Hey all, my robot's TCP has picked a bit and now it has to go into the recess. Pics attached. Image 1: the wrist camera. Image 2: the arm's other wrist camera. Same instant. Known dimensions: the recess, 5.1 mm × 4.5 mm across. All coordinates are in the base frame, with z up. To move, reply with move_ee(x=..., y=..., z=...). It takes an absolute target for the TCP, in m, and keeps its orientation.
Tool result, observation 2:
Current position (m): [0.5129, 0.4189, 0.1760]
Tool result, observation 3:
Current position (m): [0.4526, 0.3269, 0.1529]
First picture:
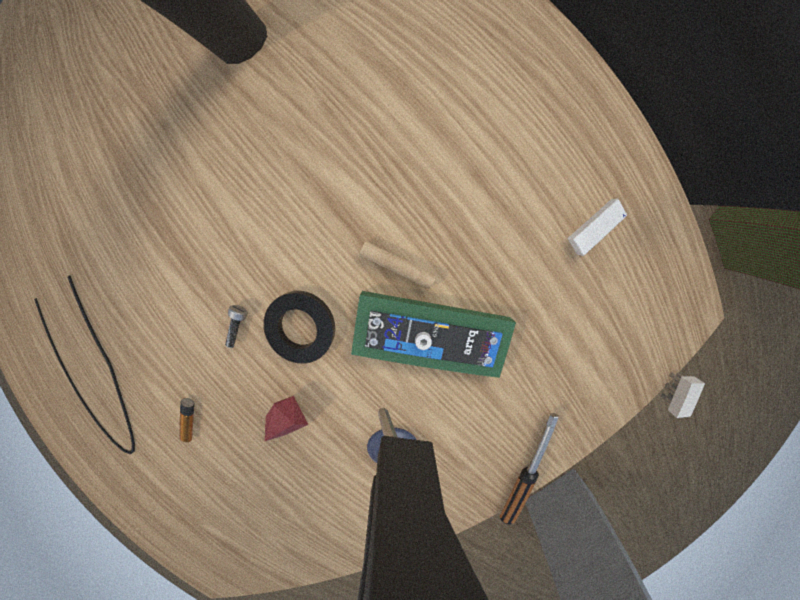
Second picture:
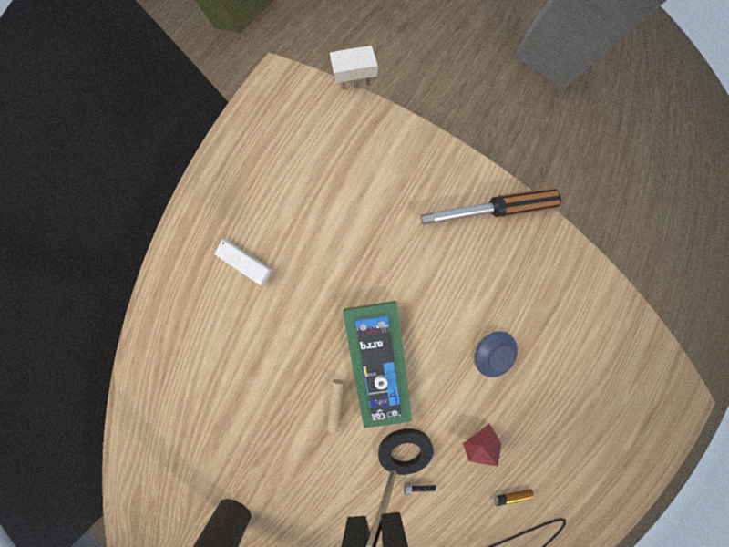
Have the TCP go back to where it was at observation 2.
move_ee(x=0.5129, y=0.4189, z=0.1760)
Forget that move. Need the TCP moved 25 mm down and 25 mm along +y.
move_ee(x=0.4526, y=0.3519, z=0.1279)
